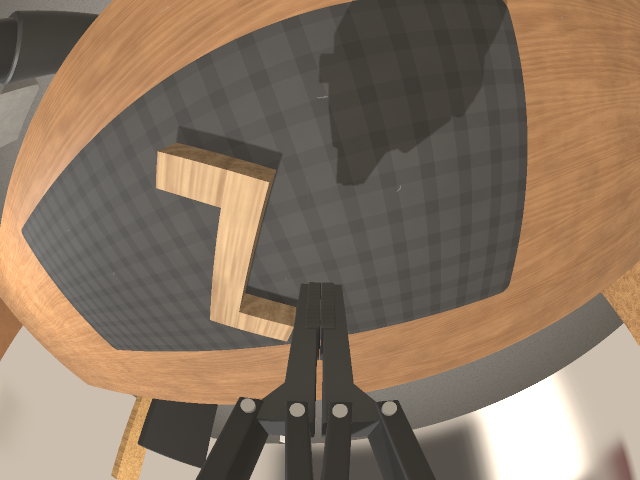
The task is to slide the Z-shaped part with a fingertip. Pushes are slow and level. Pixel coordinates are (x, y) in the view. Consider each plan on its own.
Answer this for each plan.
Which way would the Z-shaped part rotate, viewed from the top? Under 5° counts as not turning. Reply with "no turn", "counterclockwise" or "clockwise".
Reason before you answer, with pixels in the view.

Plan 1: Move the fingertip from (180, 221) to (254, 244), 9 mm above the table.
Center of mass: (234, 258)
Looking along the push, its line passes 17 mm left of the center of mass.
Pushing on the left turns it clockwise.
Answer: clockwise

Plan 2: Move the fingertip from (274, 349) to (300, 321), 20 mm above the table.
Center of mass: (234, 258)
Looking along the push, its line passes 80 mm right of the center of mass.
Pushing on the right turns it counterclockwise.
Answer: counterclockwise

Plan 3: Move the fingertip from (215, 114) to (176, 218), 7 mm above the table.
Center of mass: (234, 258)
Looking along the push, its line passes 60 mm right of the center of mass.
Pushing on the right turns it counterclockwise.
Answer: counterclockwise

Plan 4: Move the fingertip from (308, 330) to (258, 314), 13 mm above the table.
Center of mass: (234, 258)
Looking along the push, its line passes 58 mm left of the center of mass.
Pushing on the left turns it clockwise.
Answer: clockwise

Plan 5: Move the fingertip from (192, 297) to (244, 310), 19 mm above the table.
Center of mass: (234, 258)
Looking along the push, its line passes 56 mm right of the center of mass.
Pushing on the right turns it counterclockwise.
Answer: counterclockwise

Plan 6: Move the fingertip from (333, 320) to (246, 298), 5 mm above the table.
Center of mass: (234, 258)
Looking along the push, its line passes 52 mm left of the center of mass.
Pushing on the left turns it clockwise.
Answer: clockwise
